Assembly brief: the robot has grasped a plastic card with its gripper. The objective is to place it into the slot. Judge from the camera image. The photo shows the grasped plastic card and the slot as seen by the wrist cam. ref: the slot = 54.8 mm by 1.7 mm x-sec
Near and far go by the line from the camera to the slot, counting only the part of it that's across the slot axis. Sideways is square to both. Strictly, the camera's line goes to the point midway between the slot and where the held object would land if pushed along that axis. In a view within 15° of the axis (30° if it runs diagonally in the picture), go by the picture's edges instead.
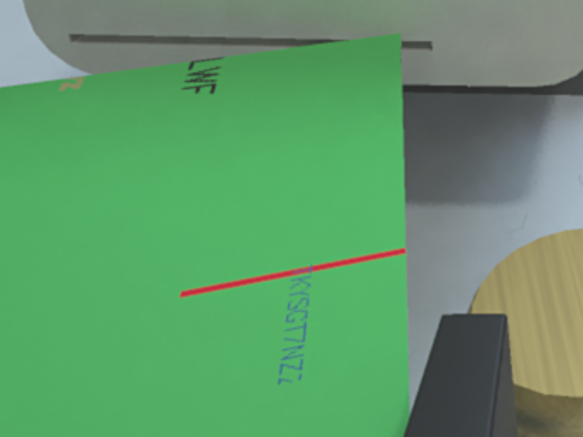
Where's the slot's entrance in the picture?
(252, 42)

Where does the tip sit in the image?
(207, 61)

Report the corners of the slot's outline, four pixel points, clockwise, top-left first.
(72, 34), (427, 41), (428, 51), (74, 44)

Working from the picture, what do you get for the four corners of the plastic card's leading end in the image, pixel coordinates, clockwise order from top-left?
(2, 86), (390, 33), (391, 38), (3, 91)

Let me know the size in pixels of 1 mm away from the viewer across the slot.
5.6

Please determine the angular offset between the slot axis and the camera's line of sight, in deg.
37.3°

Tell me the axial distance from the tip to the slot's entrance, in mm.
8 mm

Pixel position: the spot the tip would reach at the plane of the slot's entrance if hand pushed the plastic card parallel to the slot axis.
(230, 35)

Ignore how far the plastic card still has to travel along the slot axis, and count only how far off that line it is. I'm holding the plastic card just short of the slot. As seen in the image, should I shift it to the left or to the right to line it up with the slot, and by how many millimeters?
To the right, 3 mm

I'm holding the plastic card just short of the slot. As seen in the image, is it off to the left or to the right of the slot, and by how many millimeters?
To the left, 3 mm

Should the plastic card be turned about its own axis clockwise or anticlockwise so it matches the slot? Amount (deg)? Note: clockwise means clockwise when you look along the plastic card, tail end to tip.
clockwise, 1.6°

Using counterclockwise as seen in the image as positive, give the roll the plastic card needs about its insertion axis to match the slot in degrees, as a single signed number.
-1.6

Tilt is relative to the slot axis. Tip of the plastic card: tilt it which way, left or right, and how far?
11.8° to the right
